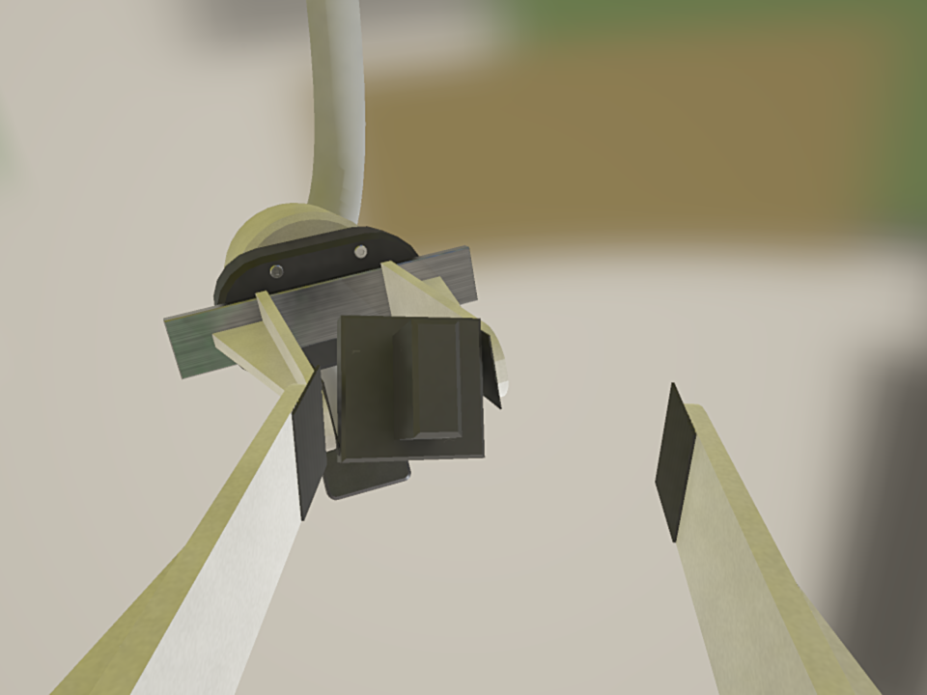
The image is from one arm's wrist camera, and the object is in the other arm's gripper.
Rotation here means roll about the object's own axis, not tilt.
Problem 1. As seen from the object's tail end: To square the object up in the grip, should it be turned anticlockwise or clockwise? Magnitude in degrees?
16° clockwise
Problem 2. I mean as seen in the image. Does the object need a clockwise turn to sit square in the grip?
no
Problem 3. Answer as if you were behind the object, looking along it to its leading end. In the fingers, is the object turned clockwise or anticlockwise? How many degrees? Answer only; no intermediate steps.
16° anticlockwise
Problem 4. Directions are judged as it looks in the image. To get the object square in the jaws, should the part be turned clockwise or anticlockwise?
anticlockwise
